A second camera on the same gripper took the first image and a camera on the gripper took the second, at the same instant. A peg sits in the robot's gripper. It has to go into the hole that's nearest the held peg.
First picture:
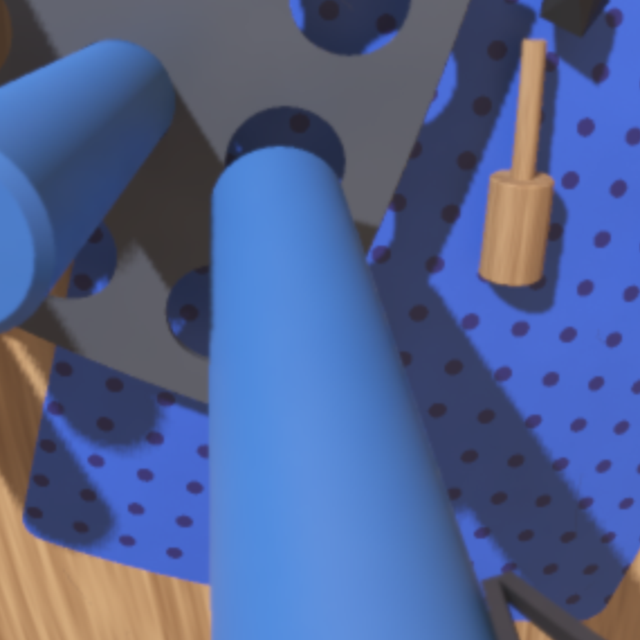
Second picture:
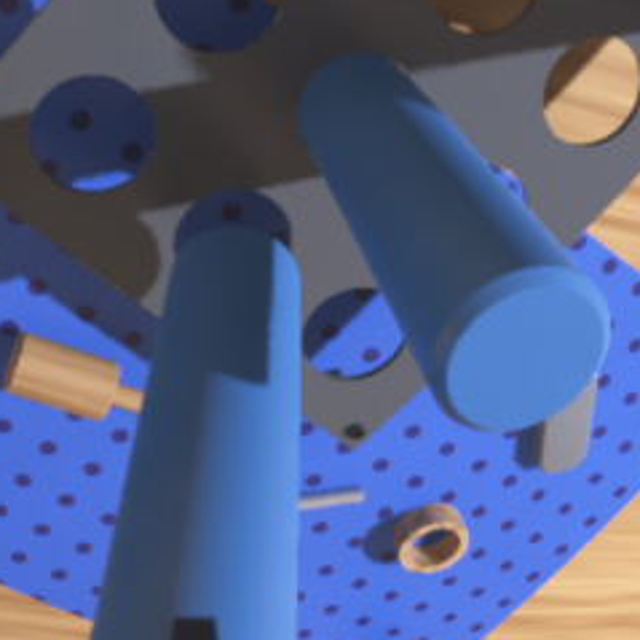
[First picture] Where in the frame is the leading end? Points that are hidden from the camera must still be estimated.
x=277, y=203

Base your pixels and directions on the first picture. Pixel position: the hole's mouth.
x=285, y=164

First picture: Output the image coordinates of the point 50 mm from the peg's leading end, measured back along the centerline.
x=299, y=340

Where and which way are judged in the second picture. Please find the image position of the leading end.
x=235, y=278

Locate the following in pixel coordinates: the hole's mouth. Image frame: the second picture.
x=233, y=243

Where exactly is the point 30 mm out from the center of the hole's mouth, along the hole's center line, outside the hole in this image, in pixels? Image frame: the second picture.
x=250, y=308

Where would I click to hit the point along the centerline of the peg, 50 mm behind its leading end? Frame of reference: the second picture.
x=218, y=425

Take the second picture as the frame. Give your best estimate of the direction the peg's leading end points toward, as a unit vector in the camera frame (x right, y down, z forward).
[0.09, -0.41, 0.91]

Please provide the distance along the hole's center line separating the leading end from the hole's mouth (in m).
0.0209 m

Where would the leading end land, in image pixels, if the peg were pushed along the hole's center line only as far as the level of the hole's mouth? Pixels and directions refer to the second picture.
x=224, y=234

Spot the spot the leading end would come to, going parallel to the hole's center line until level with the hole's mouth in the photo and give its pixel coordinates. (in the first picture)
x=279, y=176

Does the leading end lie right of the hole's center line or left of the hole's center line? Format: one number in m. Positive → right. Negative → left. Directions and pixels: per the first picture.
-0.0013

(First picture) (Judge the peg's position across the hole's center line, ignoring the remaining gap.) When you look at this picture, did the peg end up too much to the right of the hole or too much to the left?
left

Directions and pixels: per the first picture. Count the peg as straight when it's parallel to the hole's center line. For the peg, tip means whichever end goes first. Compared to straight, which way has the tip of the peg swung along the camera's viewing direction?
Toward the camera

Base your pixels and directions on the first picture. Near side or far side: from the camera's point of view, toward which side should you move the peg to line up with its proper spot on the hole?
Near side

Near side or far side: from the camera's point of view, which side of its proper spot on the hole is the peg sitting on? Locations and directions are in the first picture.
Far side
